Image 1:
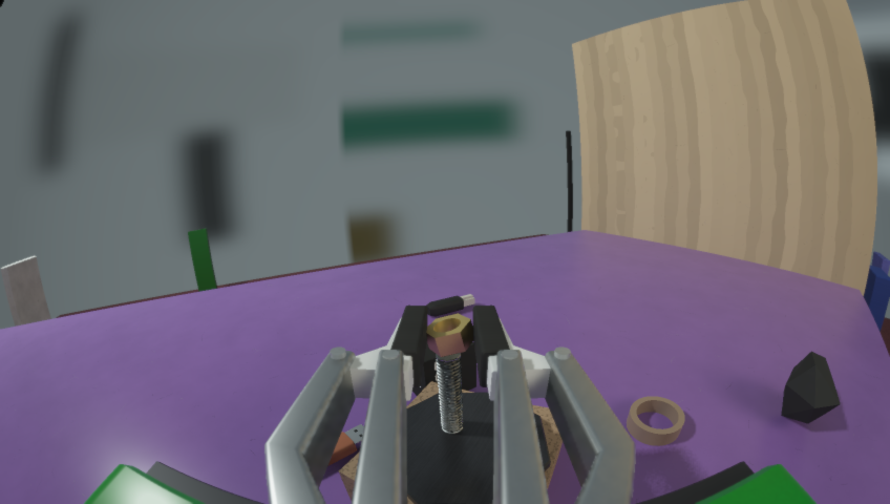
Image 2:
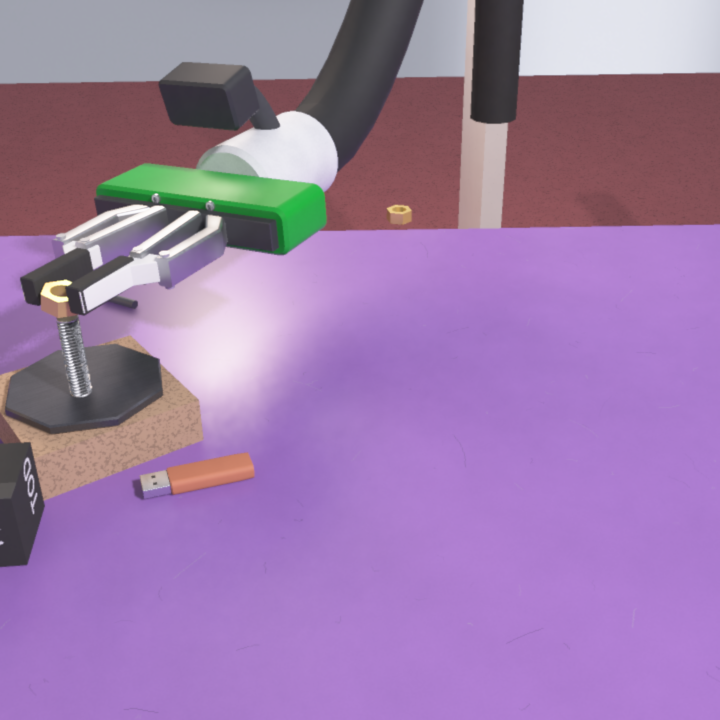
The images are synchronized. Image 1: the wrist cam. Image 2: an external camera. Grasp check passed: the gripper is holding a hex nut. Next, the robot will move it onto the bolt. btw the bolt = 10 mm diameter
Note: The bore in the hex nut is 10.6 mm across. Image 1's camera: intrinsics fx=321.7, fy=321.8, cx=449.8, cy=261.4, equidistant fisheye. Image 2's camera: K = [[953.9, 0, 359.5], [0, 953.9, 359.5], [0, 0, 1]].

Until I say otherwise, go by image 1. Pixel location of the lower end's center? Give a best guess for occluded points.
(452, 344)
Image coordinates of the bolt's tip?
(448, 354)
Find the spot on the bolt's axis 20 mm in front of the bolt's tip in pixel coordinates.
(445, 307)
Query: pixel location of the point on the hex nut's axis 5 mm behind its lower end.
(449, 333)
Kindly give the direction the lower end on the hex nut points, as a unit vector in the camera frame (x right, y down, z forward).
[0.25, 0.93, 0.26]
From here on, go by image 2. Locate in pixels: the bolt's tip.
(67, 317)
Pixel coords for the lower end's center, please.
(62, 307)
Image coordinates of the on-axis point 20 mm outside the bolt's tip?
(59, 276)
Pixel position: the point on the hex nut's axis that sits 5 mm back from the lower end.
(62, 297)
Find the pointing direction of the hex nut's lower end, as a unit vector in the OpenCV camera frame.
[-0.18, 0.81, 0.55]
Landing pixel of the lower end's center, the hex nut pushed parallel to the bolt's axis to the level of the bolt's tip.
(63, 316)
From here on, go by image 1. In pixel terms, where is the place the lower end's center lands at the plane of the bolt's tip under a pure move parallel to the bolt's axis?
(453, 353)
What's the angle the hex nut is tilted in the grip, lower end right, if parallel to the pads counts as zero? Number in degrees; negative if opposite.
14
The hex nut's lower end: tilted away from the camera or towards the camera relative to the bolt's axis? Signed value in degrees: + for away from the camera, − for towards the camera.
1
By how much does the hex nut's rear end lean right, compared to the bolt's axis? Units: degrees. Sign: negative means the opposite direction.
-12
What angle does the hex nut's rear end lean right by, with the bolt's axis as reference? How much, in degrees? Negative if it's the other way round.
-12
